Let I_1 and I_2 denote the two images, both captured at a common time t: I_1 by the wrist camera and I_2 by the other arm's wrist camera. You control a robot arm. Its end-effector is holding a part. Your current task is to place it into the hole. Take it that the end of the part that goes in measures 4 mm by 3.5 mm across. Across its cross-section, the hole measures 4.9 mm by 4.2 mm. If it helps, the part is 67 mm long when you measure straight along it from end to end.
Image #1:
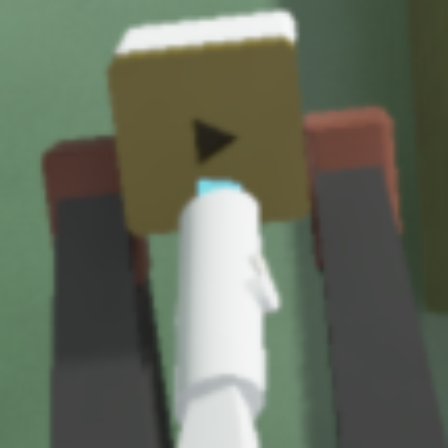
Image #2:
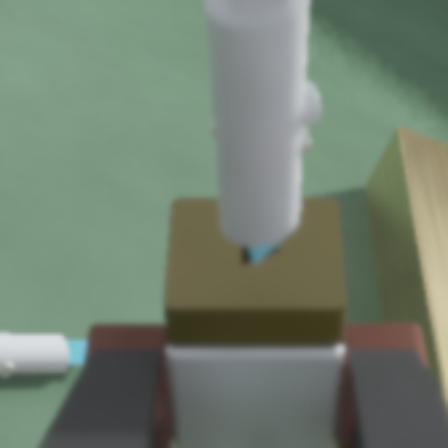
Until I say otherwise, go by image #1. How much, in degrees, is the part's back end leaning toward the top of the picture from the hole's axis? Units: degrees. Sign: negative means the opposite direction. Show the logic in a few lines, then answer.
Tip at [218, 192]
30 mm back along its center line: [218, 379]
If it were straight, that would be at [209, 276]
The difference has a component of 108.0 px toward the bottom of the picture
At about 11.99 px/mm, that's 108.0 / 11.99 = 9.0 mm
Its back end leans asin(9.0 / 30) = 17° that way, so its tip points toward the top of the picture
Final answer: -17
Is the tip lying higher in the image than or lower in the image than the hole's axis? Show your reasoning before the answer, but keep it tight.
Tip at [218, 192], hole at [209, 141]
Gap along the axis ≈ 4.2 mm
Pushed straight in, it lands at [219, 183]
Its miss has a component of 42.3 px toward the bottom of the picture
Scale that way ≈ 10.27 px/mm
Offset = 42.3 / 10.27 = 4.1 mm
Final answer: lower
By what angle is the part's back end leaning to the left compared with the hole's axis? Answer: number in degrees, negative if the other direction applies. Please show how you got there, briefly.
Tip at [218, 192]
30 mm back along its center line: [218, 379]
If it were straight, that would be at [209, 276]
The difference has a component of 8.8 px to the right
At about 12.61 px/mm, that's 8.8 / 12.61 = 0.7 mm
Its back end leans asin(0.7 / 30) = 1° that way, so its tip points to the left
Final answer: -1
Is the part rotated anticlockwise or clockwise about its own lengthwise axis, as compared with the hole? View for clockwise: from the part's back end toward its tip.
anticlockwise
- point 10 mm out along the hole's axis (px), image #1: [206, 162]
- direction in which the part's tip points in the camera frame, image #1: [0.00, -0.63, 0.78]
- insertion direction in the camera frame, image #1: [0.02, -0.37, 0.93]
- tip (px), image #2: [259, 245]
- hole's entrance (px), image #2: [254, 249]
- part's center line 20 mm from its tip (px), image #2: [258, 116]
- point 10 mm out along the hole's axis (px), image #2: [254, 171]
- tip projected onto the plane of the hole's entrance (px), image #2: [259, 277]
